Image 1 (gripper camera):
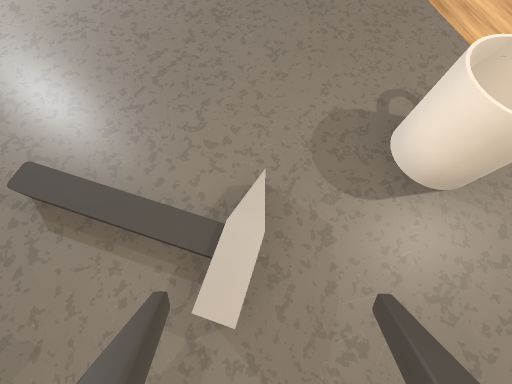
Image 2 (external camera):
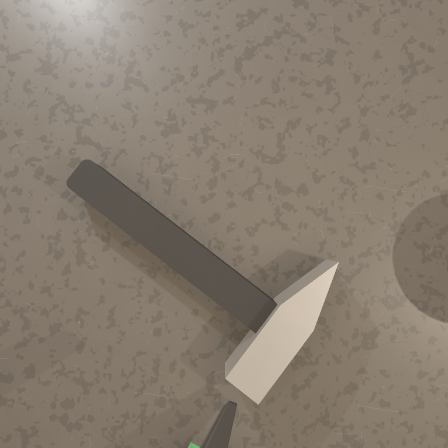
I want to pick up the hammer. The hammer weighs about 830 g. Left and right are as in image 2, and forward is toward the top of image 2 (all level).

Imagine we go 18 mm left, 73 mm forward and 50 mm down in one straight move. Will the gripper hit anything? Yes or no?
No
